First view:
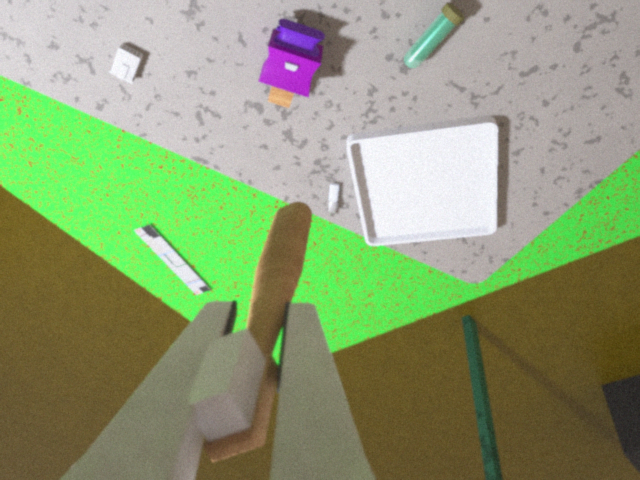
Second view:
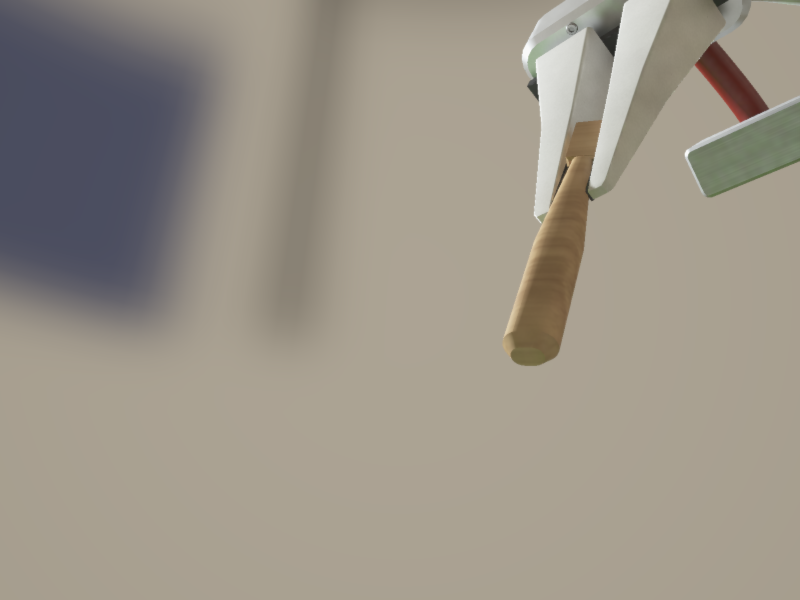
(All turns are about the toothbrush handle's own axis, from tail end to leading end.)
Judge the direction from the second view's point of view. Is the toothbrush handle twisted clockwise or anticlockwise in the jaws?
clockwise
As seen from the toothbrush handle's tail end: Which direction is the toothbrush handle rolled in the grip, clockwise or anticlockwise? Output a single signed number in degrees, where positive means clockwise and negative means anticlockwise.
-26
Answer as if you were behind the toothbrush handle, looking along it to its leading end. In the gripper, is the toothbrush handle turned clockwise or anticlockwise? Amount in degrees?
anticlockwise, 26°
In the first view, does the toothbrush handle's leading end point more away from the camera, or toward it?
away
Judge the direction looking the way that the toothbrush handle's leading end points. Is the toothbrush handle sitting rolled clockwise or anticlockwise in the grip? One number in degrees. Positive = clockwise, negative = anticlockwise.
-26
